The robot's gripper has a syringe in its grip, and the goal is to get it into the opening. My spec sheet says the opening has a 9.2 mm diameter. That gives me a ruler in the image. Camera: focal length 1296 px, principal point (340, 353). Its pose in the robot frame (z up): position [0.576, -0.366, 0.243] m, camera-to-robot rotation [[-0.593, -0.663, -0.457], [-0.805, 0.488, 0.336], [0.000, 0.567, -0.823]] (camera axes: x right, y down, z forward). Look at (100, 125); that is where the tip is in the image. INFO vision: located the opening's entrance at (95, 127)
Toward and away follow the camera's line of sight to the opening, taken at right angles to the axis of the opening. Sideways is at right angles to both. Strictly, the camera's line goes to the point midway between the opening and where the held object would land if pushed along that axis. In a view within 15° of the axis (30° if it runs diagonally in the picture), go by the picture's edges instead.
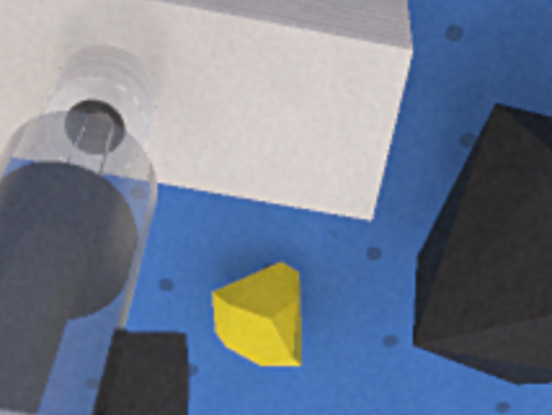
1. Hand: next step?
Shift the syringe 1.7 mm away from the camera. Then slide it straight in.
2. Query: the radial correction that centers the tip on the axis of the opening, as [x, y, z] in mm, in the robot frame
[-0.3, 1.8, 0.0]
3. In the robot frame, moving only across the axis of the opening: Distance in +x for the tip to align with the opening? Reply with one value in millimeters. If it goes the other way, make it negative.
-0.3
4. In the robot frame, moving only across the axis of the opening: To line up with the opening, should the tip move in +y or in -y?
+y
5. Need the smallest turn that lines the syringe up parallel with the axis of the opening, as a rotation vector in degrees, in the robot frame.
[0, 0, 0]
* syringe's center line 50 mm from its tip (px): (34, 301)
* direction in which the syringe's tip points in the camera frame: [0.00, -0.56, 0.83]
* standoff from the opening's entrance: 2.1 mm
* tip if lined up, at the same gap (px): (92, 133)
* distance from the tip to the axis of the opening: 1.8 mm
